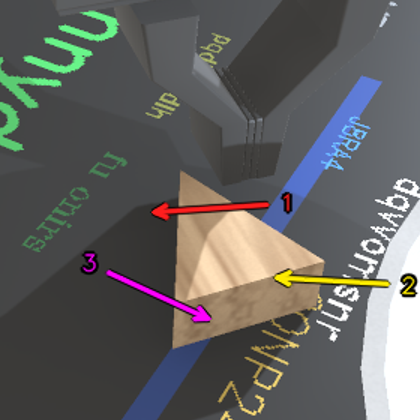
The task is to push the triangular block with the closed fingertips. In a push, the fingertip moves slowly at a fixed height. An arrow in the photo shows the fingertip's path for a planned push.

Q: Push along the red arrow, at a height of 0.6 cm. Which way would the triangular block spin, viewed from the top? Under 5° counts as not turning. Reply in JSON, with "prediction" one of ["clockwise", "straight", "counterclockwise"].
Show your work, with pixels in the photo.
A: The push goes from (266, 204) to (154, 212).
In the photo, it goes mostly left.
The center of mass is at (223, 264). Projected to the push's height, it's at (223, 269).
The push's line passes above the center of mass.
Pushing left, above the center of mass, turns it counterclockwise.
Answer: {"prediction": "counterclockwise"}
